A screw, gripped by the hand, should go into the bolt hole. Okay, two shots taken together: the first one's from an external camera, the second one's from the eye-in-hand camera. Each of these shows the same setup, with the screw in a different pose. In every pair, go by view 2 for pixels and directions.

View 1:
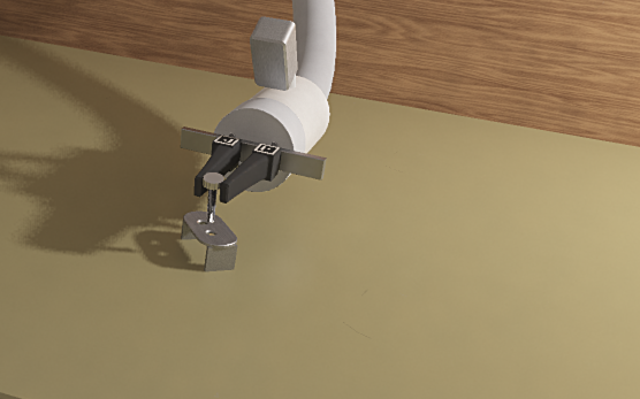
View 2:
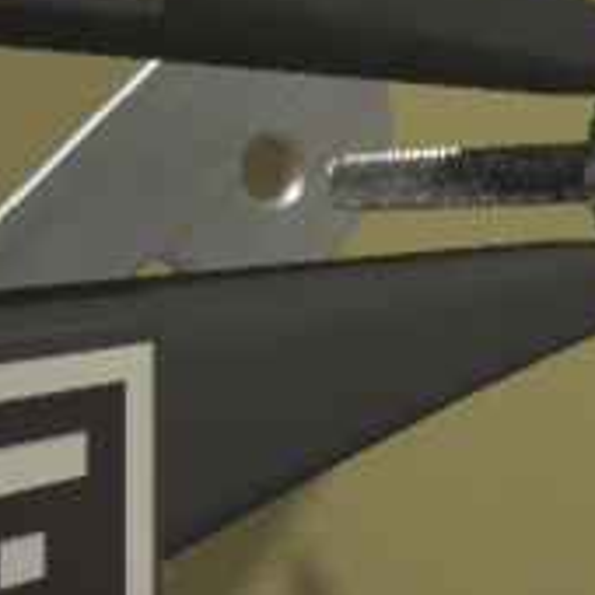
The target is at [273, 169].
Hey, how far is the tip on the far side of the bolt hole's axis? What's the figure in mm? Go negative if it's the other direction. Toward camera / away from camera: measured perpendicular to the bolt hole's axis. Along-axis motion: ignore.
0.9
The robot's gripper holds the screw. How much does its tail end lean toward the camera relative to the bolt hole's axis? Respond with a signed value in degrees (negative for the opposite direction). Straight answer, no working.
-12
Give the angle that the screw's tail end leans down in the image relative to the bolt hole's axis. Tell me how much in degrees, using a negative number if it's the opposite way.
-1

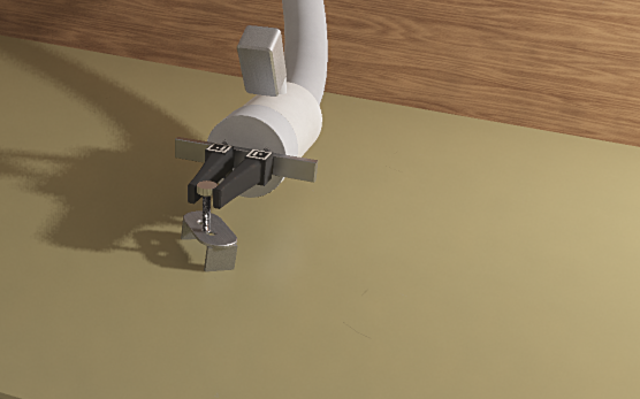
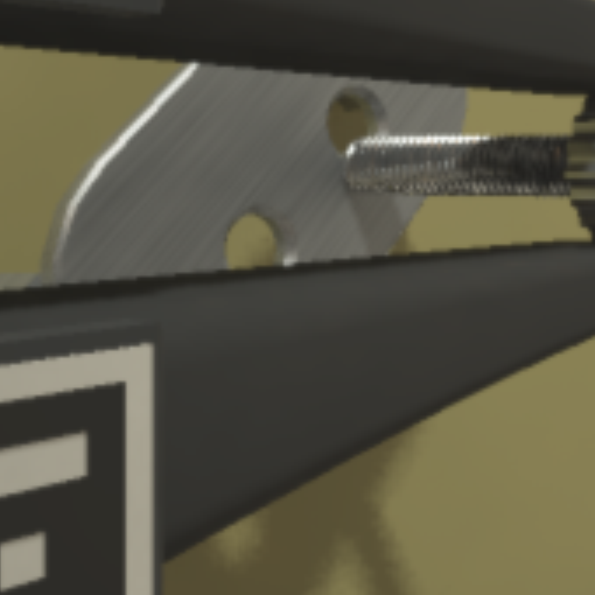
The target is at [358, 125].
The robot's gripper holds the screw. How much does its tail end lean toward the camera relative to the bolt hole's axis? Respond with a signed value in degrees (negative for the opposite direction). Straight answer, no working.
-3
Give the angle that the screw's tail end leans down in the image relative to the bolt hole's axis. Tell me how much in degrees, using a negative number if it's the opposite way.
4

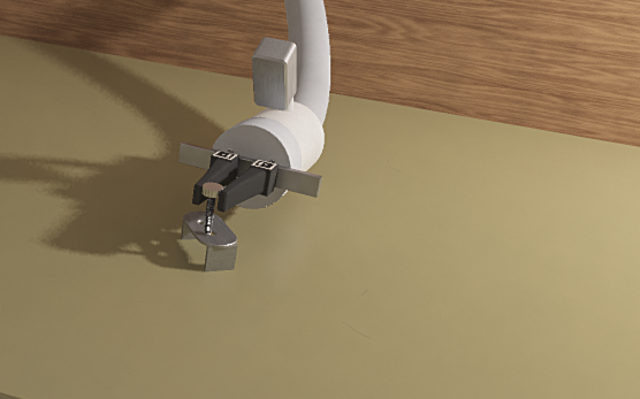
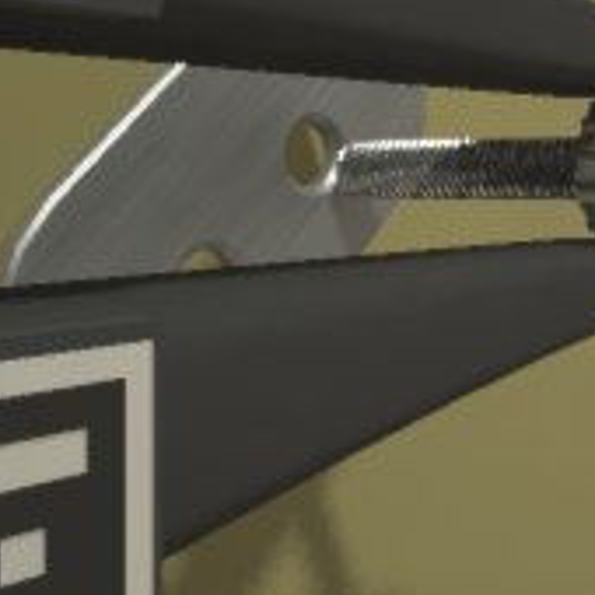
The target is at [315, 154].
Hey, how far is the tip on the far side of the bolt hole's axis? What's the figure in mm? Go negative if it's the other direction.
3.9
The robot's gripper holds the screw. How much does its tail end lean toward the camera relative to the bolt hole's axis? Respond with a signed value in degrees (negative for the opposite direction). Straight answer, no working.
-2
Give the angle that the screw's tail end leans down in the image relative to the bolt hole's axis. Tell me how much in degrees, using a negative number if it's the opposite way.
0

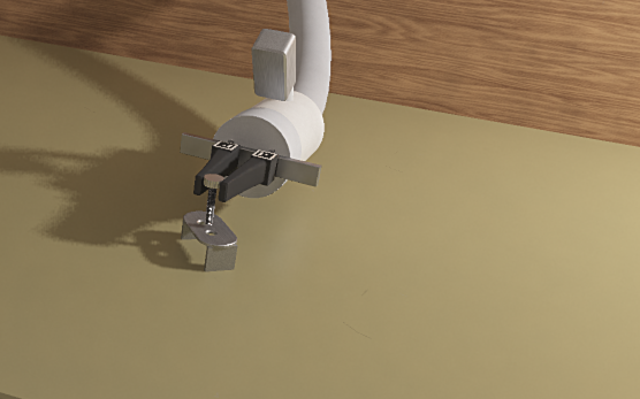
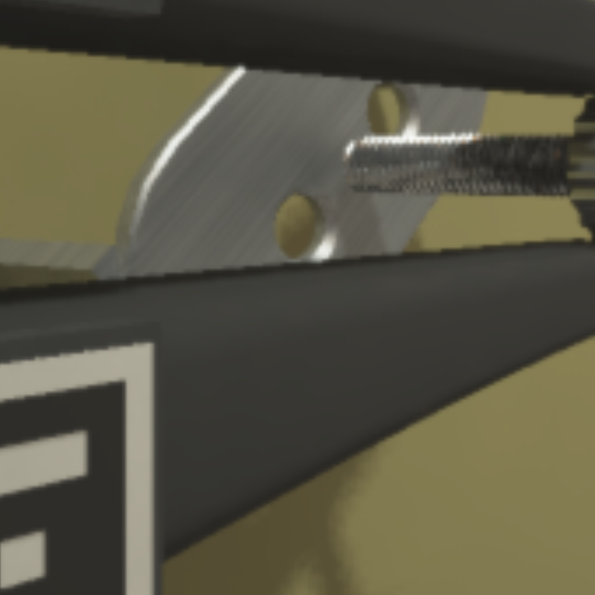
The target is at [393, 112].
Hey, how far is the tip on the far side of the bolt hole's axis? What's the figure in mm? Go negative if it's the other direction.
-7.9
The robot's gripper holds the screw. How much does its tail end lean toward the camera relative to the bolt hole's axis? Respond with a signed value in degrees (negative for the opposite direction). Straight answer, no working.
0
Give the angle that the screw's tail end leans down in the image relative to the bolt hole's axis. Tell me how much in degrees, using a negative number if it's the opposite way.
0

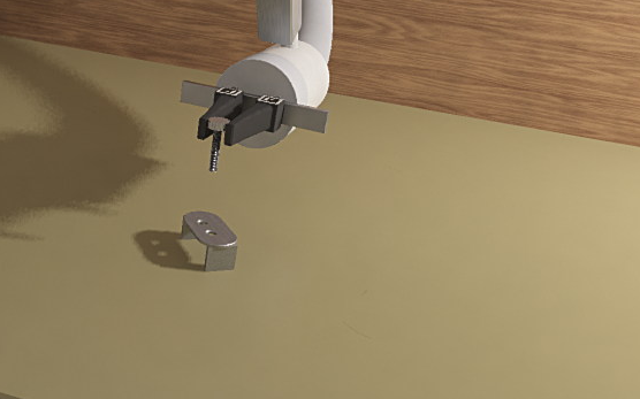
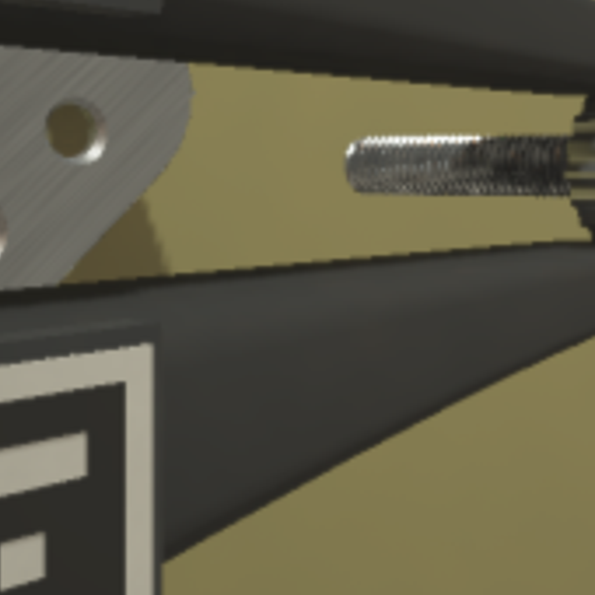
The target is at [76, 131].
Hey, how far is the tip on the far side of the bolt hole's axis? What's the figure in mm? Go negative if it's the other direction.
1.1
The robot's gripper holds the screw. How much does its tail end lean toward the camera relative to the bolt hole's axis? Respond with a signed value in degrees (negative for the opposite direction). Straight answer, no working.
0
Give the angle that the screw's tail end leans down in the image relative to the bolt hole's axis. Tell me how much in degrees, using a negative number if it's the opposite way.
0
